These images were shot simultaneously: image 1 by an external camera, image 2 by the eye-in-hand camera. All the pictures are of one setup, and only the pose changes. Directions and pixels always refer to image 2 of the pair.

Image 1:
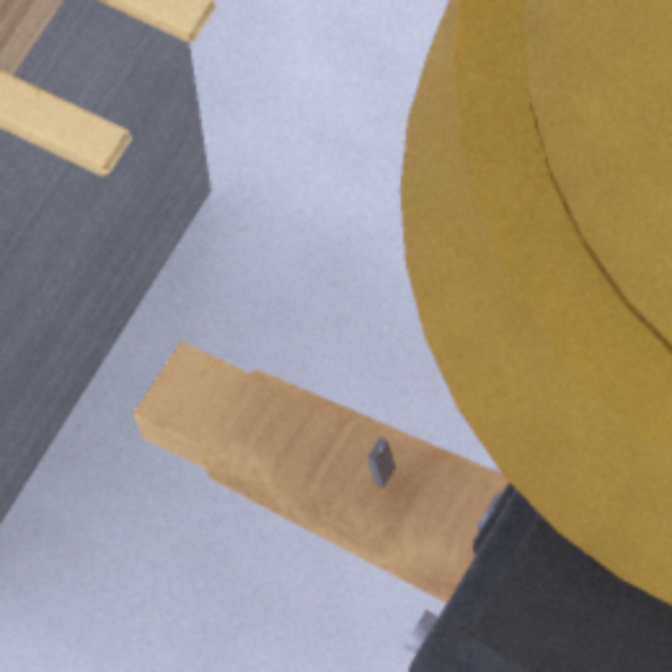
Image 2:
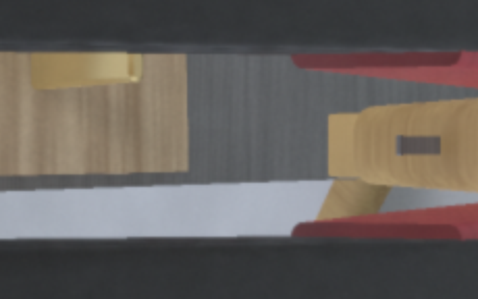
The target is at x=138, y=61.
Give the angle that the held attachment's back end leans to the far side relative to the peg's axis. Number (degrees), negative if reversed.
-7

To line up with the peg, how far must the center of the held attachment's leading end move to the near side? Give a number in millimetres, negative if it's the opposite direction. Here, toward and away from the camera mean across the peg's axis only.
27

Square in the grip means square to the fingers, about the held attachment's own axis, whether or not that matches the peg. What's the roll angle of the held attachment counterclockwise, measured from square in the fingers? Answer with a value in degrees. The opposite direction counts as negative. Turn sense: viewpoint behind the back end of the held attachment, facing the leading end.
0

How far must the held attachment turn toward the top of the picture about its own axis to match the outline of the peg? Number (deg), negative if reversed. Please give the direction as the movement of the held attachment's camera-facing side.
0
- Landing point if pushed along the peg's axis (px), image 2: x=301, y=147

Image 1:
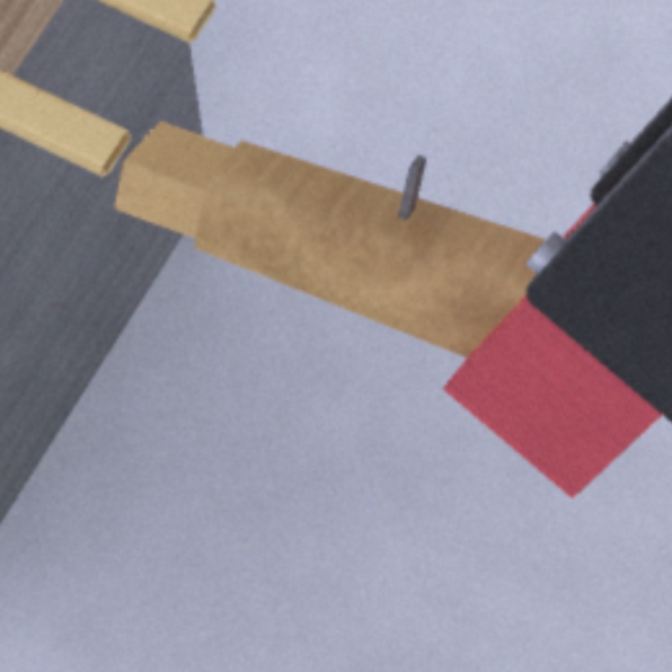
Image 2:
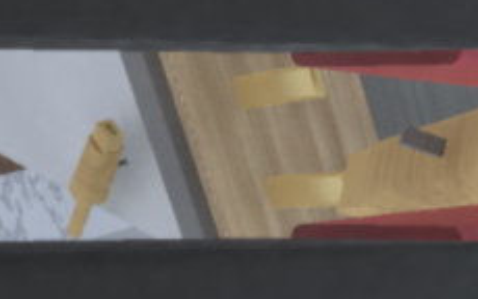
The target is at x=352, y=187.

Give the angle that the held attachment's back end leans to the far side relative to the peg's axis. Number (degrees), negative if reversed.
-1

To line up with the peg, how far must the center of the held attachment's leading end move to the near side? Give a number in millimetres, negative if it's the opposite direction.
0

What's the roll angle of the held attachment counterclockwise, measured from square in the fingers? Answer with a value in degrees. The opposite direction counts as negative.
-18

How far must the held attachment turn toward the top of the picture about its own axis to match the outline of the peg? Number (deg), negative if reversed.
-34
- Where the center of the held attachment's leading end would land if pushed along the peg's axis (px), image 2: x=352, y=187

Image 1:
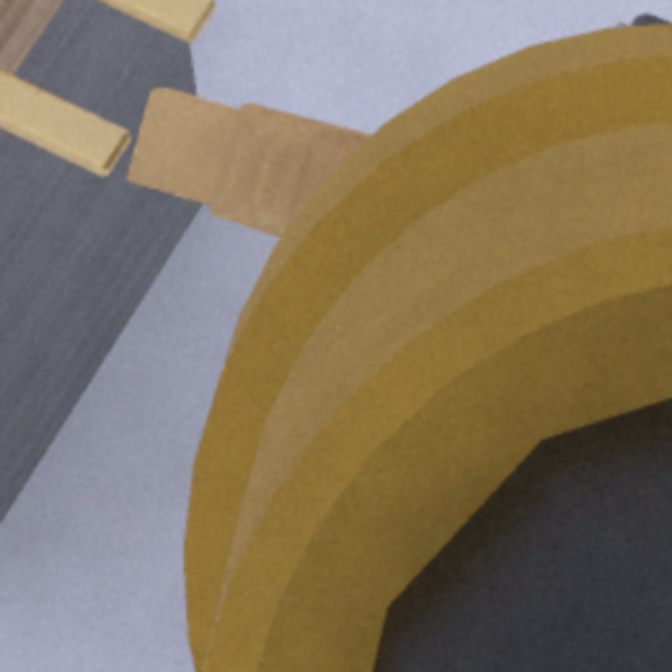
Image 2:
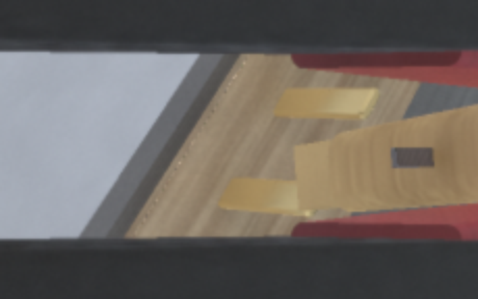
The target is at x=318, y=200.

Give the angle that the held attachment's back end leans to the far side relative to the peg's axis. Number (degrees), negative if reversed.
4

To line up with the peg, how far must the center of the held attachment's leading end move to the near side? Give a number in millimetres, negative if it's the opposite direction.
-4

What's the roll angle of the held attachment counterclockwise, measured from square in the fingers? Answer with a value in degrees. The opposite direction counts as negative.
0

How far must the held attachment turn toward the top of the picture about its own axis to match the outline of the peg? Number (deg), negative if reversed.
30
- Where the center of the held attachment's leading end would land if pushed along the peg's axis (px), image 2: x=302, y=177
